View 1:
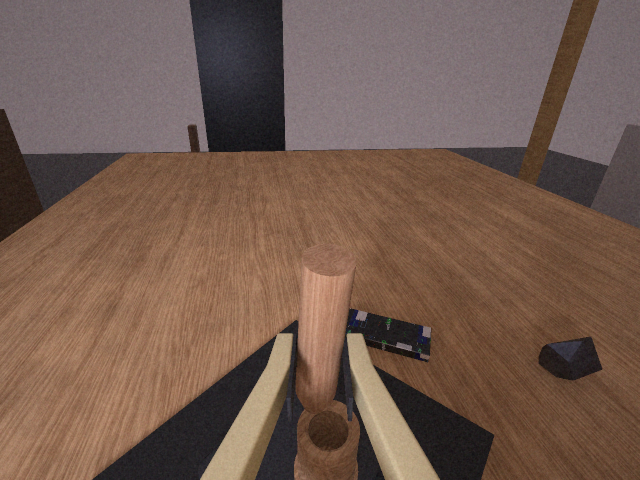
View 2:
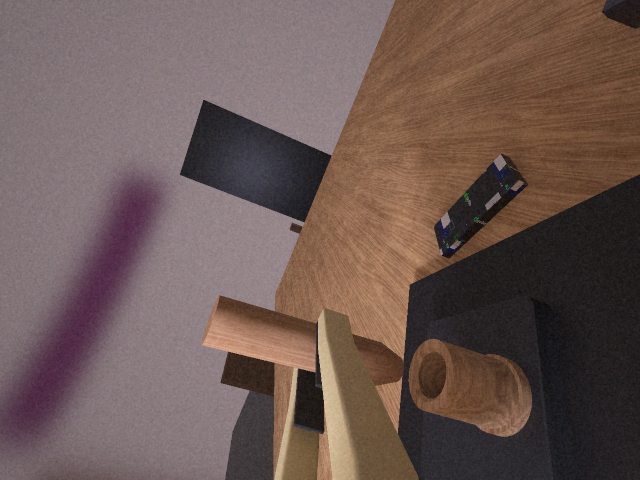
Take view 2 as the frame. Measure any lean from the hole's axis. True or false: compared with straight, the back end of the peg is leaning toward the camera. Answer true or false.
true

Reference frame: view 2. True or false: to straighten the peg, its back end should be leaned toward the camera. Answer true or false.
false

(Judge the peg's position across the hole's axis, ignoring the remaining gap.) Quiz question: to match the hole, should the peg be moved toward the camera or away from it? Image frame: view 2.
Toward it

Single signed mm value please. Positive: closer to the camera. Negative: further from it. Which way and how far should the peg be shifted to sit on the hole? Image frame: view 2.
9

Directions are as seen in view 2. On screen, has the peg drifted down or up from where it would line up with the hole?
Down

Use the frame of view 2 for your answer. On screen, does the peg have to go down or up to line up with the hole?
Up
